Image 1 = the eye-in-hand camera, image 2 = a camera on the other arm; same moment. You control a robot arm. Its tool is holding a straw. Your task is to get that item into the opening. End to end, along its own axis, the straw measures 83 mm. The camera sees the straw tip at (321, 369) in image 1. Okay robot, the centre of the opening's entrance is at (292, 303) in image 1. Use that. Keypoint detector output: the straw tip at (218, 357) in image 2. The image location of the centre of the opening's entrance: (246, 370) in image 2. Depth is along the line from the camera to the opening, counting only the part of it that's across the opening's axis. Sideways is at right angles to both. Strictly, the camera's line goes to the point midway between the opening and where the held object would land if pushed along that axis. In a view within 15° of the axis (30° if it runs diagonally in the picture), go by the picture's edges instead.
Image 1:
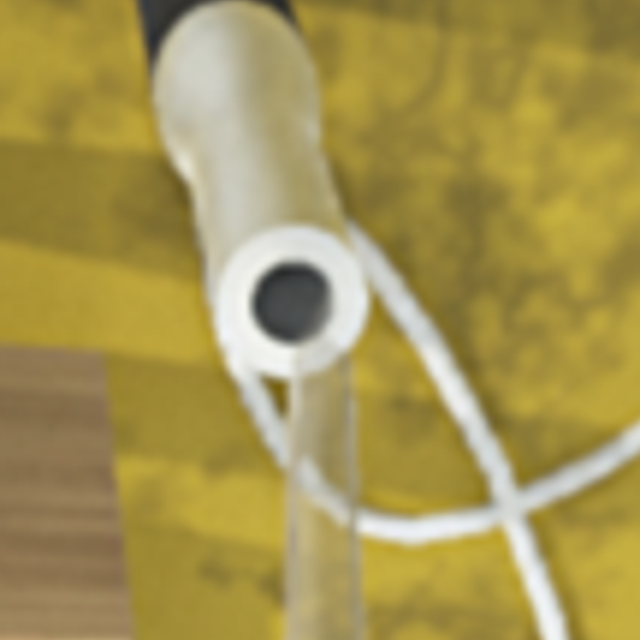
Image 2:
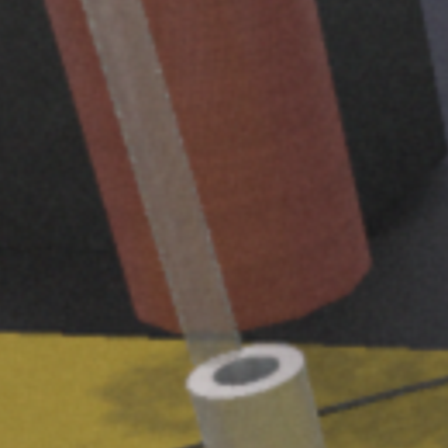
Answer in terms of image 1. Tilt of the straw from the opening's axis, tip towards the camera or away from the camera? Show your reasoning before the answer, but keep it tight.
Tip at (321, 369)
30 mm back along its center line: (323, 540)
If it were straight, that would be at (371, 550)
The difference has a component of 22.6 px towards the camera
At about 10.88 px/mm, that's 22.6 / 10.88 = 2.1 mm
Its back end leans asin(2.1 / 30) = 4° that way, so its tip points away from the camera
So: Away
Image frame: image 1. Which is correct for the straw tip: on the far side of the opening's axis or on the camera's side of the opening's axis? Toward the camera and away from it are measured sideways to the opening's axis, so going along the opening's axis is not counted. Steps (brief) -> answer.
Image 1: tip at (321, 369), opening at (292, 303)
Image 2: tip at (218, 357), opening at (246, 370)
Let g be the gap along the axis, d the offset away from image 1's camera, and s the offset to the right in image 1
s ≈ 0.9 mm
In image 1 it looks 6.0 mm out along the axis: 0.44 g + 0.9 d - 0.01 s = 6.0
In image 2 it looks 2.5 mm out along the axis: 0.9 g - 0.29 d - 0.33 s = 2.5
Solving: g = 4.5 mm, d = 4.5 mm
So: Far side
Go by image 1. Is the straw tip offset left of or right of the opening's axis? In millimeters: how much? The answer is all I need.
0.9 mm right
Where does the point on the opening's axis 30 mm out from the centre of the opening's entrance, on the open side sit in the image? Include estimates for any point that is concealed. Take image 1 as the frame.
(339, 476)
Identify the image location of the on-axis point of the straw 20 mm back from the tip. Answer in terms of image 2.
(174, 209)
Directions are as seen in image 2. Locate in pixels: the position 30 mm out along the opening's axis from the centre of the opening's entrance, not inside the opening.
(191, 160)
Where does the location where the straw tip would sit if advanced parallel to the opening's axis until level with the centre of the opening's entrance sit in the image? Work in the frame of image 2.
(226, 388)
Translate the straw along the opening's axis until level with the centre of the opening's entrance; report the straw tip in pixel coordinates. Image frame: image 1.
(314, 345)
